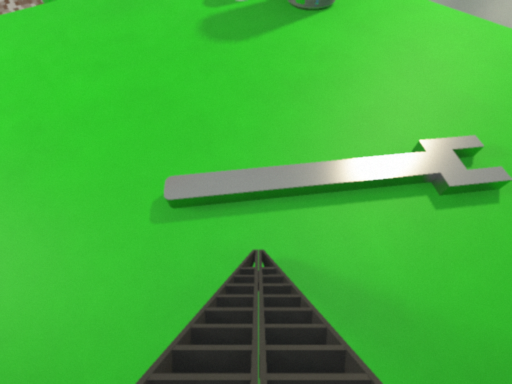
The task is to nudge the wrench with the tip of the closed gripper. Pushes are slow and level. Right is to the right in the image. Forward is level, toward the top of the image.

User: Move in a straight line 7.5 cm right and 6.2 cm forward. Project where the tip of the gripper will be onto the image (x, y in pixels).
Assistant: (364, 168)

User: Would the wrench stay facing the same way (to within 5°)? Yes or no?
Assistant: Yes
